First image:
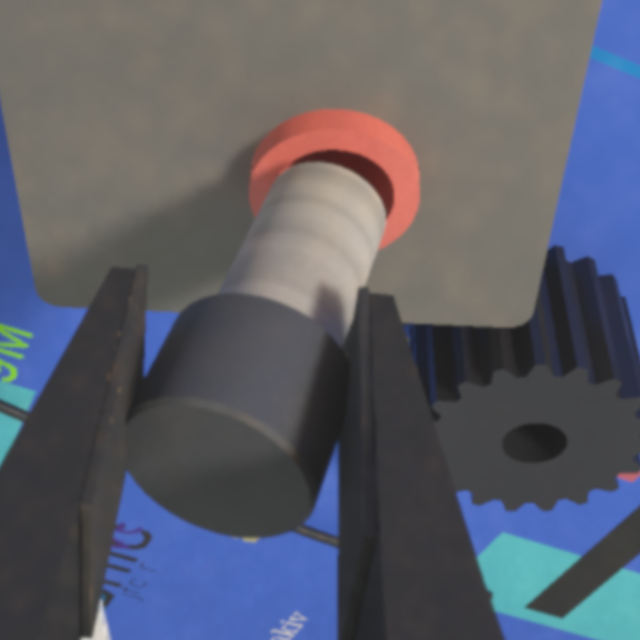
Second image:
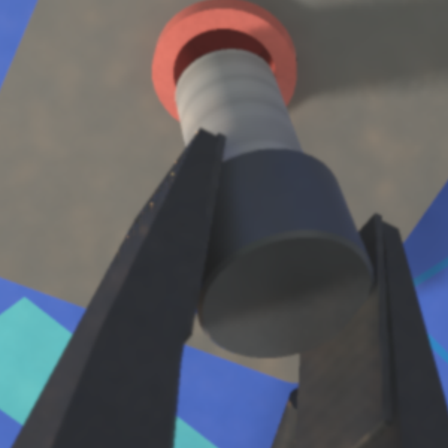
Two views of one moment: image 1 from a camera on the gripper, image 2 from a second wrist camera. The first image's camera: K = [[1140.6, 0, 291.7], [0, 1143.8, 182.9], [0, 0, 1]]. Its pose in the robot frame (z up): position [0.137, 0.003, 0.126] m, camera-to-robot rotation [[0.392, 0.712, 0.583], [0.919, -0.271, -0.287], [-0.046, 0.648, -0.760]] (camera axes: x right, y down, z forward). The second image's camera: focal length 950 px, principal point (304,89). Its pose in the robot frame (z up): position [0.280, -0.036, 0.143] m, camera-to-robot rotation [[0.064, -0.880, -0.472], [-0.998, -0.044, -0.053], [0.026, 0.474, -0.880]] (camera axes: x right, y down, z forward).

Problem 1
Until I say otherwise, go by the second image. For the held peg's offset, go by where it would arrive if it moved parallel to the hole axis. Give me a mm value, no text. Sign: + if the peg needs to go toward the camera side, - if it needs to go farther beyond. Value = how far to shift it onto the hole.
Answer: 0.9

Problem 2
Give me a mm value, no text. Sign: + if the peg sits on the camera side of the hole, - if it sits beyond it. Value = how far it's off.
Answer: -0.9

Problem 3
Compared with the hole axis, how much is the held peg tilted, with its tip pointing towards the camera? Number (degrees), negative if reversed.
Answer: 6

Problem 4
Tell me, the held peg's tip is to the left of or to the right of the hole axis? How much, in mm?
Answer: 0.5 mm right

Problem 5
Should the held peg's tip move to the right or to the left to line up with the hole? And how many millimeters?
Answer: 0.5 mm left

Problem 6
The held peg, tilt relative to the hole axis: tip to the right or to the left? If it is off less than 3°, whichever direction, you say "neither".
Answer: left

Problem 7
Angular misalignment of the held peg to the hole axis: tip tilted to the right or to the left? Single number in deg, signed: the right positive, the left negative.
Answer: -13
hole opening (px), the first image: (333,197)
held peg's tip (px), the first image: (326,211)
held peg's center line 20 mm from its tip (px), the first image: (274,332)
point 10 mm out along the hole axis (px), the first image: (332,255)
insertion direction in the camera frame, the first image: [0.05, -0.65, 0.76]
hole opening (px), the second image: (224,75)
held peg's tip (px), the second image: (226,92)
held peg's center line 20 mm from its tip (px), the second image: (254,186)
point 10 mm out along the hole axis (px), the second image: (220,110)
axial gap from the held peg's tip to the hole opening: 3.3 mm
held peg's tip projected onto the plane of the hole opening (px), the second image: (227,81)
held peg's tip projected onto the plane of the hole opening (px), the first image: (327,192)
